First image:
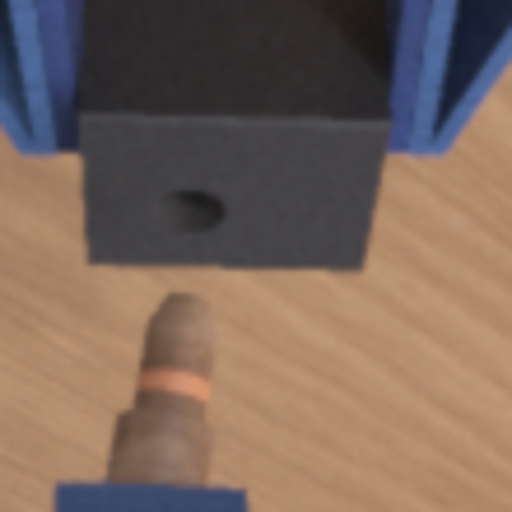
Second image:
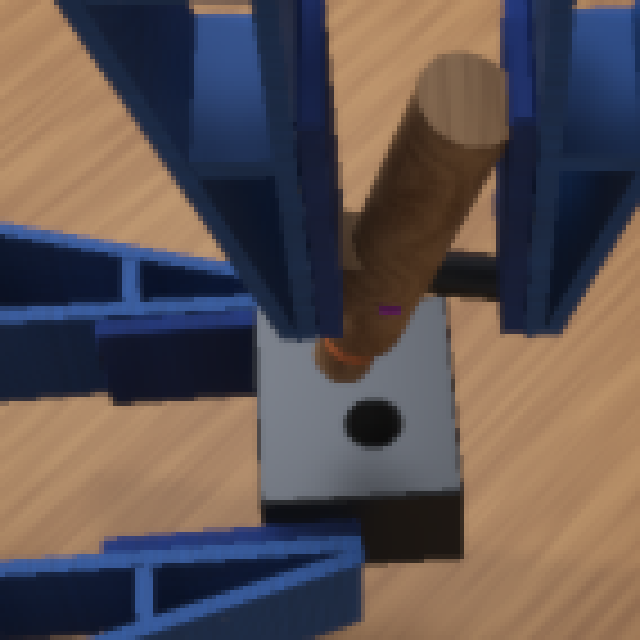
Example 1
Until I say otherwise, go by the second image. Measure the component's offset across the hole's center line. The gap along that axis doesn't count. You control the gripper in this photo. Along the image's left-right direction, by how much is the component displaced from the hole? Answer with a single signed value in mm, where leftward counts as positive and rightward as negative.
+3 mm

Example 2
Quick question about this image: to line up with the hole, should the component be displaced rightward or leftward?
It should be displaced rightward.

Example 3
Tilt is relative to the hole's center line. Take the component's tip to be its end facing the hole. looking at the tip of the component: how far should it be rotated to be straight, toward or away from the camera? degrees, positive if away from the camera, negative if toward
-9°

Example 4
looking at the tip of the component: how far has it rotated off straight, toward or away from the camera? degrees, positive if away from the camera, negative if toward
+9°

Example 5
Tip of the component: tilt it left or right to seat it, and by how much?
Right by 15°

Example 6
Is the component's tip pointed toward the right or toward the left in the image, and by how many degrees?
Toward the left, 15°
